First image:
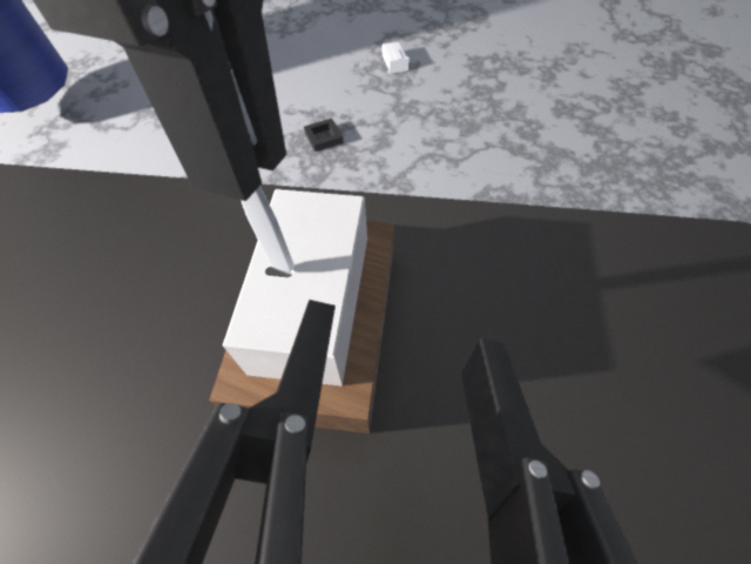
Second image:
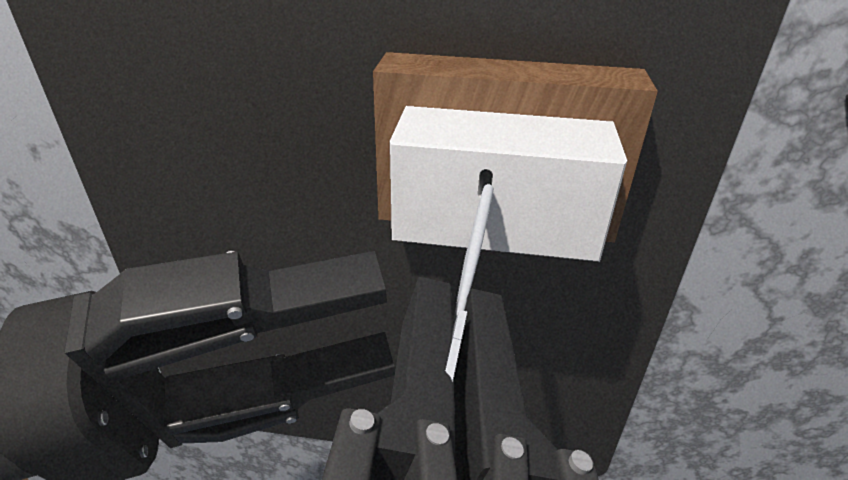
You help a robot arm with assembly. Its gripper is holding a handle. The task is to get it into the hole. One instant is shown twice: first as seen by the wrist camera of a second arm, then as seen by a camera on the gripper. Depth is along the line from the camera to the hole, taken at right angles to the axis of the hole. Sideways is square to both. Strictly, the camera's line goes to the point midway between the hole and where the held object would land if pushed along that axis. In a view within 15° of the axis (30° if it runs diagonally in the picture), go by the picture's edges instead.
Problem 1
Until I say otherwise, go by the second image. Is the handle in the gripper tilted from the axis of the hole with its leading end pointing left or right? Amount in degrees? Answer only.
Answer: 3.7 degrees right

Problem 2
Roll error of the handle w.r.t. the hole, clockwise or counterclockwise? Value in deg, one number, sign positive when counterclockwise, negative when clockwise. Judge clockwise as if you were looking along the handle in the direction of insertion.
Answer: -11.2

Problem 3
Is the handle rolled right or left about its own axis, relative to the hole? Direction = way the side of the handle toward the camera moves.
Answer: right

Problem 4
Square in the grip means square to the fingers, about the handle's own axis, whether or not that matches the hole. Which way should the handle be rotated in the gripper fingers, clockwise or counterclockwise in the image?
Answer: Clockwise

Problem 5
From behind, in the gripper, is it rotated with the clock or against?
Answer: against

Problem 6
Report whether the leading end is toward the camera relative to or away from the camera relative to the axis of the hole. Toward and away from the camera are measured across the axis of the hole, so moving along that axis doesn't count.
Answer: away
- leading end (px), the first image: (284, 268)
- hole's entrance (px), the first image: (279, 272)
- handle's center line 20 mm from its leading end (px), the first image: (273, 243)
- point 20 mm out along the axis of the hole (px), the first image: (268, 245)
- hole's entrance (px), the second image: (485, 184)
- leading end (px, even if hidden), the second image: (486, 192)
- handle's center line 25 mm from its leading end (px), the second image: (478, 228)
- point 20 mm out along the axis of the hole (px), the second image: (482, 212)
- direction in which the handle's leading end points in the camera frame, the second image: [0.21, -0.57, 0.80]
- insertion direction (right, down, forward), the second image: [0.14, -0.58, 0.80]
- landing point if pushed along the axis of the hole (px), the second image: (487, 190)
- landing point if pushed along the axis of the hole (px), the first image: (284, 270)

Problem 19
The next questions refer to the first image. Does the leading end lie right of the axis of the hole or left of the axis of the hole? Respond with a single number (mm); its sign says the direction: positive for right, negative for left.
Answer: 2.6

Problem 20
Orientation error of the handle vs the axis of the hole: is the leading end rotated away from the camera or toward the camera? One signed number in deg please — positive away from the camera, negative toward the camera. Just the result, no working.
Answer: 3.2
